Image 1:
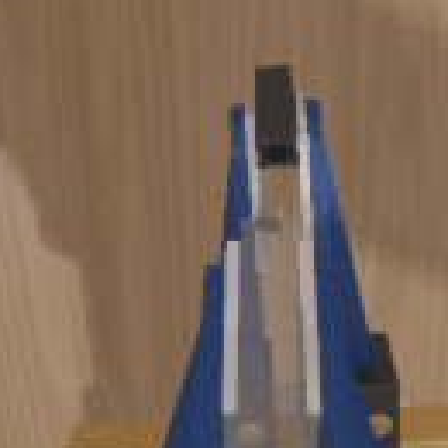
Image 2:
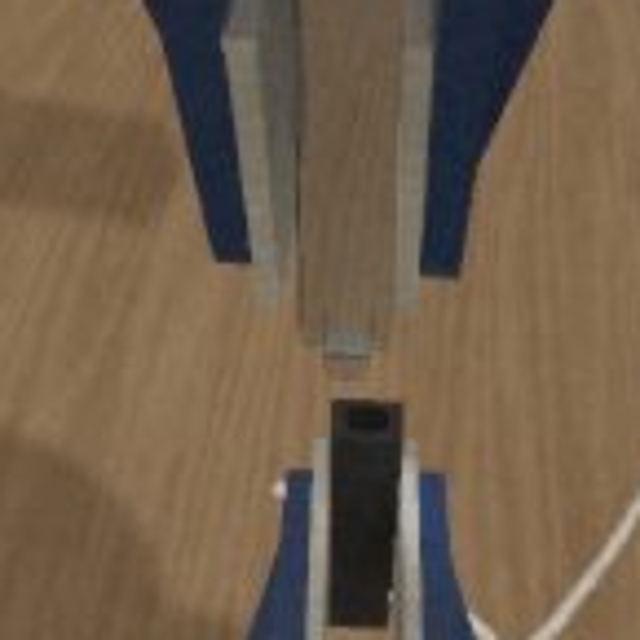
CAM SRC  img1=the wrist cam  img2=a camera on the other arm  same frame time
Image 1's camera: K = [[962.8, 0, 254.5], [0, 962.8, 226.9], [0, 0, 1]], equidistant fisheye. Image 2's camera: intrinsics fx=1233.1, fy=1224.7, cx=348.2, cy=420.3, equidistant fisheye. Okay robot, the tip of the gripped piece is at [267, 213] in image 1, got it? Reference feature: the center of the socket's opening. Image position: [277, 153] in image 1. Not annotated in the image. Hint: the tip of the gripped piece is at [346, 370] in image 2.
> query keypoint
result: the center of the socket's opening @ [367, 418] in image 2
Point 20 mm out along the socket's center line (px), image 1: [280, 205]
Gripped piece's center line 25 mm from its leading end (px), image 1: [269, 295]
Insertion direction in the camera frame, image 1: [0.00, -0.48, 0.88]
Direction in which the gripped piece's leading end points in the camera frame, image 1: [0.00, -0.48, 0.88]
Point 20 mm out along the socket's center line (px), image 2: [372, 278]
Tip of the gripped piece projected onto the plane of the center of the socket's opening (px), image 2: [344, 456]
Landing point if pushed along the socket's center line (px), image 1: [267, 179]
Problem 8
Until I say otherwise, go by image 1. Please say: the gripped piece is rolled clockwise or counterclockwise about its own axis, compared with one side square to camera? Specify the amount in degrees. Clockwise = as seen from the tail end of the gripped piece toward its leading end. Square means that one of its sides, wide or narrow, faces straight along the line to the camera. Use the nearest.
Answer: Hard to tell from this view: somewhere between 21 degrees clockwise and 14 degrees counterclockwise. I'd look again from closer, or from another side.
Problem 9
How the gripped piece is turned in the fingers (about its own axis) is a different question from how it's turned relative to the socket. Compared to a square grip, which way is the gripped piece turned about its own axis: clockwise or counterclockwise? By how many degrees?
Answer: Unclear from this view: probably between 11 degrees clockwise and 21 degrees counterclockwise. I'd look again from closer, or from another side.
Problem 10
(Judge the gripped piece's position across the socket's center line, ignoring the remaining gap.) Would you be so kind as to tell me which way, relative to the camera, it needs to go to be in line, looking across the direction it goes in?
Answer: Toward the camera
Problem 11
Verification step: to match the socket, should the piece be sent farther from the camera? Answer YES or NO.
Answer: NO
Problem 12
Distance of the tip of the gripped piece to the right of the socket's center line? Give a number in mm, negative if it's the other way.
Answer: -2.0
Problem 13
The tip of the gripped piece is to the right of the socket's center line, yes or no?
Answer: No
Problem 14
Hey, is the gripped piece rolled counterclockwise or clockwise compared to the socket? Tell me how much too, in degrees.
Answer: Unclear from this view: probably between 20 degrees clockwise and 12 degrees counterclockwise. I'd look again from closer, or from another side.
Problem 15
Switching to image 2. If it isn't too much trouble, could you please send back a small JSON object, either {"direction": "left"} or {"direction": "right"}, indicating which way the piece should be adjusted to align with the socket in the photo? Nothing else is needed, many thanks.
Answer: {"direction": "right"}
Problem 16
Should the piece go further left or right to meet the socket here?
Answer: right
